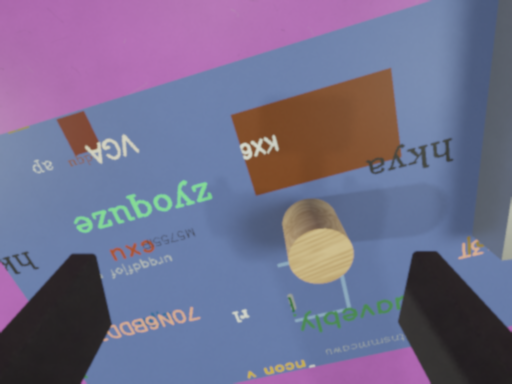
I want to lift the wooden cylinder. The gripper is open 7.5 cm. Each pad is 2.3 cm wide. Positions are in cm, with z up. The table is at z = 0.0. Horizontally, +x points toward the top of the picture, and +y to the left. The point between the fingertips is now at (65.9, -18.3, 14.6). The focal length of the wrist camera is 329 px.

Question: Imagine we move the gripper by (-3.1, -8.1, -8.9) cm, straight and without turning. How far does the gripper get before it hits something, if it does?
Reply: All the way
